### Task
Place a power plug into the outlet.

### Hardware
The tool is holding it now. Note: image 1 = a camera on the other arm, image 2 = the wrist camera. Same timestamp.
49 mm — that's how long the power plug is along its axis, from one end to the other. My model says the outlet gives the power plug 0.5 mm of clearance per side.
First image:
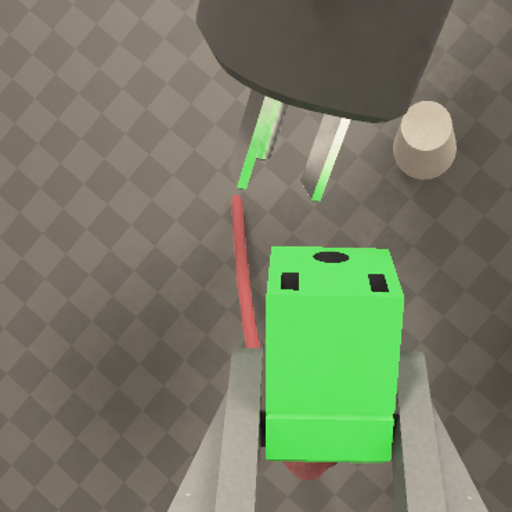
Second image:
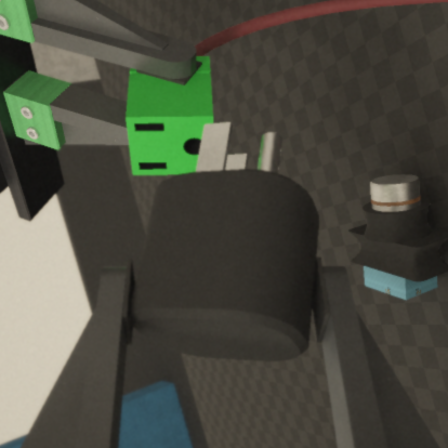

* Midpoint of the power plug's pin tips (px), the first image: [265, 171]
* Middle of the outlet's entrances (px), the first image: [332, 269]
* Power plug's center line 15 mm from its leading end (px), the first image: [293, 85]
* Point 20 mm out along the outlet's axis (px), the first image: [338, 133]
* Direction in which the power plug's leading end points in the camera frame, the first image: [-0.33, 0.78, 0.54]
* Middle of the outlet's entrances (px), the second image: [171, 146]
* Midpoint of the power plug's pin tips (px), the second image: [248, 138]
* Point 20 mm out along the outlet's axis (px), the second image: [170, 202]
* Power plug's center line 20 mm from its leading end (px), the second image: [236, 214]
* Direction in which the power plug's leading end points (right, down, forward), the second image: [0.14, -0.91, 0.40]
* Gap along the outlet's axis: 10 mm
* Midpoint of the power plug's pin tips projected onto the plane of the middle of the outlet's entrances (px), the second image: [244, 111]
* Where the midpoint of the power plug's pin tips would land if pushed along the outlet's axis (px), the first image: [265, 231]
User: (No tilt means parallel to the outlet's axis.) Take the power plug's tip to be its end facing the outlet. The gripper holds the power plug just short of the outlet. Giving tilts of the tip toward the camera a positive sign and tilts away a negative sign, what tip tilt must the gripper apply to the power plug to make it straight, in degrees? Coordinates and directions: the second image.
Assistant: -16.8°
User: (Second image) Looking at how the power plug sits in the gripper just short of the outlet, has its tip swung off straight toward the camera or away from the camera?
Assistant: Its tip has swung 16.8° toward the camera.
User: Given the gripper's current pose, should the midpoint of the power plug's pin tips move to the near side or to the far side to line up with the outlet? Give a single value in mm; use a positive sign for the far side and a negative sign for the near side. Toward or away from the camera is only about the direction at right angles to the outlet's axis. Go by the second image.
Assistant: 10
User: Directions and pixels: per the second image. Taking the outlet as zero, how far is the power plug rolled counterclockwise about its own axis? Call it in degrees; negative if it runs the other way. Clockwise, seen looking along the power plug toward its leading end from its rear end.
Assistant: 19.3
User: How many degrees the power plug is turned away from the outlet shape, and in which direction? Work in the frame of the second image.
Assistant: 19.3° counterclockwise
